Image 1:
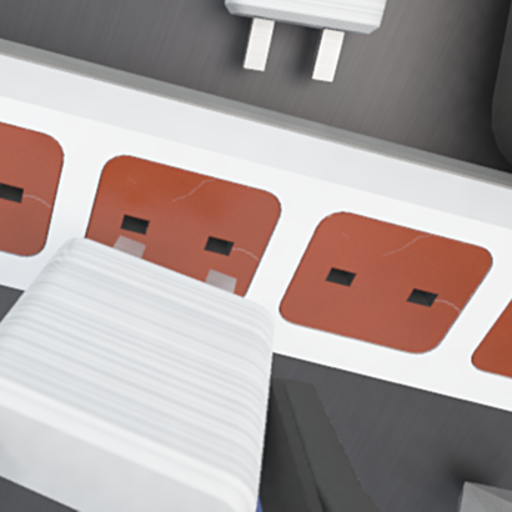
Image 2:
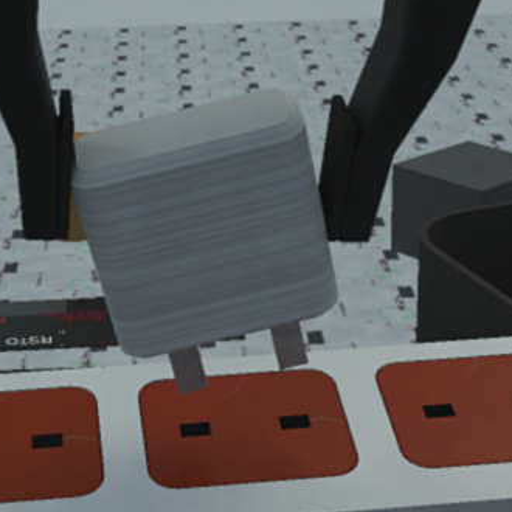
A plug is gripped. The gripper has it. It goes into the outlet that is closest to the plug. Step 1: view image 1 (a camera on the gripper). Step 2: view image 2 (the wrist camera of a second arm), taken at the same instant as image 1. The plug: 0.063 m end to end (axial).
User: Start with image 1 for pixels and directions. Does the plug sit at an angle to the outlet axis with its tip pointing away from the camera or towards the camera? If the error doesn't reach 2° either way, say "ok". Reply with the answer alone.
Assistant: Away
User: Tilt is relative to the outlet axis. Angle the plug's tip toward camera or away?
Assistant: toward
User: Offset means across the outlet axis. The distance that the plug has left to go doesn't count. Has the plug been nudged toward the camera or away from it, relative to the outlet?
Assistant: Toward it
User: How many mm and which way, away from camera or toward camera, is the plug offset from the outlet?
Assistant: 0.9 mm toward the camera.
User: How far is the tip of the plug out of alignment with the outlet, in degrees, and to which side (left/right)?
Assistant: 12 degrees, right
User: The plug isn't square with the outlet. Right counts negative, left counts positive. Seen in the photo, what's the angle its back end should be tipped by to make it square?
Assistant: -12°
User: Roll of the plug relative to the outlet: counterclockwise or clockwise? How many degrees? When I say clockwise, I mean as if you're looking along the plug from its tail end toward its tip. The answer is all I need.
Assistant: 0°
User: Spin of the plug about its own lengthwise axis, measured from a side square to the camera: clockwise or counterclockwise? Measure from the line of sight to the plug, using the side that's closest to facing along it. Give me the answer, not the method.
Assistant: Counterclockwise
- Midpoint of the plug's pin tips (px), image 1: [175, 262]
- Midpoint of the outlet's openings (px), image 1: [177, 235]
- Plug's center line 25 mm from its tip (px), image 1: [149, 325]
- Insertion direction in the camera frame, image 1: [0.08, -0.48, 0.87]
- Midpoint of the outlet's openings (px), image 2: [245, 425]
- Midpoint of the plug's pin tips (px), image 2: [243, 374]
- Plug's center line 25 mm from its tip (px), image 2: [220, 283]
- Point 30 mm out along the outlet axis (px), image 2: [248, 315]
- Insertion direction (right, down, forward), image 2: [0.01, 0.83, 0.55]
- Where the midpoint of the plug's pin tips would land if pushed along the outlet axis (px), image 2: [241, 423]
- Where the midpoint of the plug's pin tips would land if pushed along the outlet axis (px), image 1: [175, 232]
